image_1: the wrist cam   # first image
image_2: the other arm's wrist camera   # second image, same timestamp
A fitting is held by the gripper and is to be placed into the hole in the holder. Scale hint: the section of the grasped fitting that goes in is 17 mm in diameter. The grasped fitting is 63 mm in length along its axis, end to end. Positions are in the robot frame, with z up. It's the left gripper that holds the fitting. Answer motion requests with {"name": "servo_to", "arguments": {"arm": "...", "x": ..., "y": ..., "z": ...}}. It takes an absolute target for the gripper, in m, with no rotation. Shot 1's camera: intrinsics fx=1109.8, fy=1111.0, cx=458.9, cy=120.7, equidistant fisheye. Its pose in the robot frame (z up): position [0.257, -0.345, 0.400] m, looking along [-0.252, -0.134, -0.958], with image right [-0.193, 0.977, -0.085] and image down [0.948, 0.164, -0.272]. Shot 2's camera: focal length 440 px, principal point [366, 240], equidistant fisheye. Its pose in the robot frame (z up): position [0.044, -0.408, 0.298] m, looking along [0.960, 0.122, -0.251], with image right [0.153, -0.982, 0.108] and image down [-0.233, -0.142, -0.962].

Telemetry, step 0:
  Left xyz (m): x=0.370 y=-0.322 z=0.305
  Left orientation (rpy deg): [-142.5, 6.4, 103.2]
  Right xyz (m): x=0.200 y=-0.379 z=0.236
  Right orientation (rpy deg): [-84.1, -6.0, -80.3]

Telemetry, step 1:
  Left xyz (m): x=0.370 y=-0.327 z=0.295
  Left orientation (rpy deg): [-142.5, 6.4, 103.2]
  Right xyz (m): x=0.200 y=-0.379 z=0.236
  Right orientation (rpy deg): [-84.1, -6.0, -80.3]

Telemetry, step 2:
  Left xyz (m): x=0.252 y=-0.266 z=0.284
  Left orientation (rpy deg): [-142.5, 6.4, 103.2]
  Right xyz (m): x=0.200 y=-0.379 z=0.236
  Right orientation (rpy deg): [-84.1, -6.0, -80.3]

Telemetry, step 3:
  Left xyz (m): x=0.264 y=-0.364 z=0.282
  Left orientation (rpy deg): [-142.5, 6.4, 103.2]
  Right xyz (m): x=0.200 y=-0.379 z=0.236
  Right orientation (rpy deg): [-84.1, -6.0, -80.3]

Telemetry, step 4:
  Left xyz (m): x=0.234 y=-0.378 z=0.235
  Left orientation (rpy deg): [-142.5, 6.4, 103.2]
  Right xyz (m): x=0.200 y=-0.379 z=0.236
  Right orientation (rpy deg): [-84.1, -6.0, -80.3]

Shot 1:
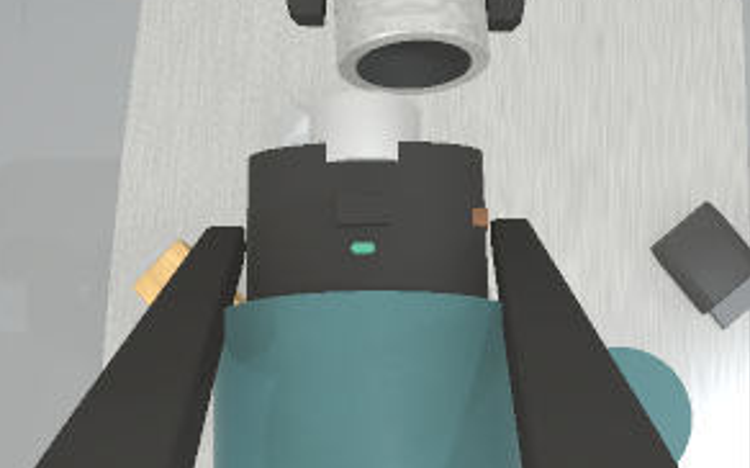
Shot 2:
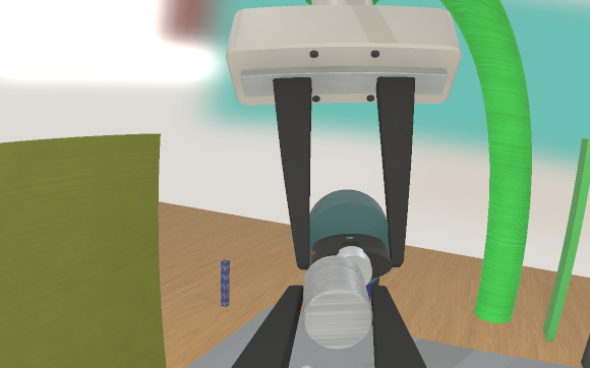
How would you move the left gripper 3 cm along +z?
{"name": "servo_to", "arguments": {"arm": "left", "x": 0.234, "y": -0.378, "z": 0.265}}

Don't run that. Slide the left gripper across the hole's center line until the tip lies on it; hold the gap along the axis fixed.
{"name": "servo_to", "arguments": {"arm": "left", "x": 0.232, "y": -0.370, "z": 0.234}}

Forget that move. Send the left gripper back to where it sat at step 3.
{"name": "servo_to", "arguments": {"arm": "left", "x": 0.264, "y": -0.364, "z": 0.282}}
